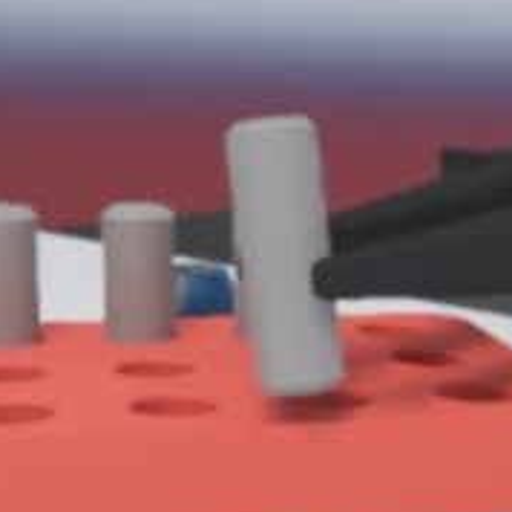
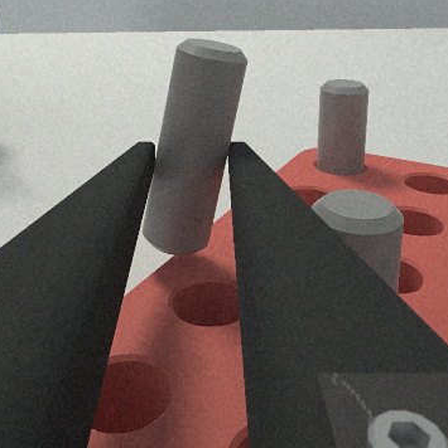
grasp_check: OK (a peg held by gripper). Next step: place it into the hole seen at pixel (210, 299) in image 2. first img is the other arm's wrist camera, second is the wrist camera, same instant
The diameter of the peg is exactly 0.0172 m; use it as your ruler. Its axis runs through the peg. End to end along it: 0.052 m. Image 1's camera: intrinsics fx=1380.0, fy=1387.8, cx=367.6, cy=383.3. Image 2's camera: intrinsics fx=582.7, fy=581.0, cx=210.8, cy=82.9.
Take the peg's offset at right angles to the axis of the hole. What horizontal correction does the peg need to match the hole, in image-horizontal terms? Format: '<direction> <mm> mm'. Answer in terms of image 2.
right 9 mm
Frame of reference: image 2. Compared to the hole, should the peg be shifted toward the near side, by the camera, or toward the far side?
Toward the near side, 16 mm.
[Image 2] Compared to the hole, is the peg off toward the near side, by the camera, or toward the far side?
Toward the far side, 16 mm.
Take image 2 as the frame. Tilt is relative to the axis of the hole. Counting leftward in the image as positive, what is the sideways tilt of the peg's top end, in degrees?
-11°
